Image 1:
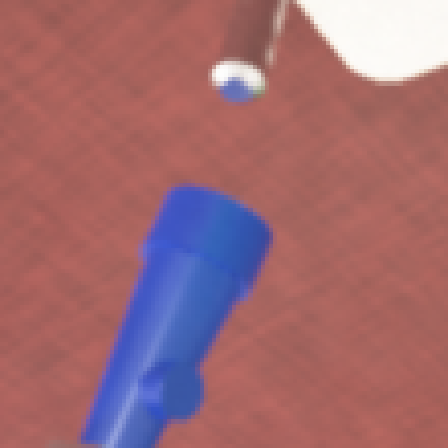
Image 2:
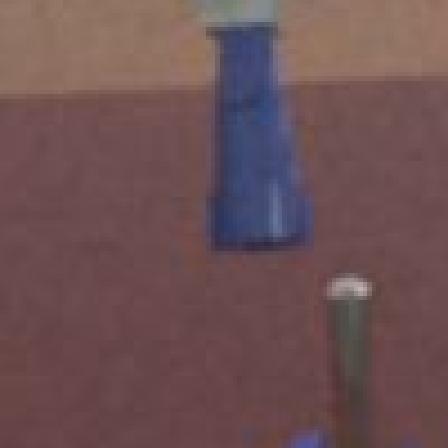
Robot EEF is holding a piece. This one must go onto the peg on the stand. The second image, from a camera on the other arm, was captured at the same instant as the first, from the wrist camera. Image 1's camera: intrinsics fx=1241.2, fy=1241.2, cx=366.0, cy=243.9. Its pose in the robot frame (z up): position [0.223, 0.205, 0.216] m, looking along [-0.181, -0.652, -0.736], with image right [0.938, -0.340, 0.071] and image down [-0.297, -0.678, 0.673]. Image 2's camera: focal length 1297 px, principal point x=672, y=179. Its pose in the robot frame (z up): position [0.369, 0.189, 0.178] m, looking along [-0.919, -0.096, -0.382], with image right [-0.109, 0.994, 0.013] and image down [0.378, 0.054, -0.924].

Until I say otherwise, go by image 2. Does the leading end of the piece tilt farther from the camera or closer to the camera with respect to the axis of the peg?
Closer
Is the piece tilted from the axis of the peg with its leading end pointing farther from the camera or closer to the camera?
Closer
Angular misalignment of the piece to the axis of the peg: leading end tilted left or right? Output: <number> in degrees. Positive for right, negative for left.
+1
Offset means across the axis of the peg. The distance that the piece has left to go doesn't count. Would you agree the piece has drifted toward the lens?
No
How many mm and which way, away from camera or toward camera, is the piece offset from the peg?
17.5 mm away from the camera.
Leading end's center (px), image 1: x=220, y=217
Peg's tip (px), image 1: x=236, y=90
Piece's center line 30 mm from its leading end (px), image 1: x=135, y=401
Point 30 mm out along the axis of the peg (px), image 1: x=190, y=259
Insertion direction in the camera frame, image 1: [0.11, -0.75, 0.65]
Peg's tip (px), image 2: x=347, y=283
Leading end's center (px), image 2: x=260, y=246
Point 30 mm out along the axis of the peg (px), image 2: x=337, y=104
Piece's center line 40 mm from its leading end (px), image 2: x=244, y=27
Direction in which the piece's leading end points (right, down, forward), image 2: [0.12, 0.98, -0.14]
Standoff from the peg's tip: 3.5 mm
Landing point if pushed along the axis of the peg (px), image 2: x=262, y=266
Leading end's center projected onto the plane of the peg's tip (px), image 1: x=225, y=199
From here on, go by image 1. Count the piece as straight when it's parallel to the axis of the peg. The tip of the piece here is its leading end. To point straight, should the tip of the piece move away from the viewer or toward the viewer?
away
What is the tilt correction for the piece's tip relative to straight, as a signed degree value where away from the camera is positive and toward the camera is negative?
+17°
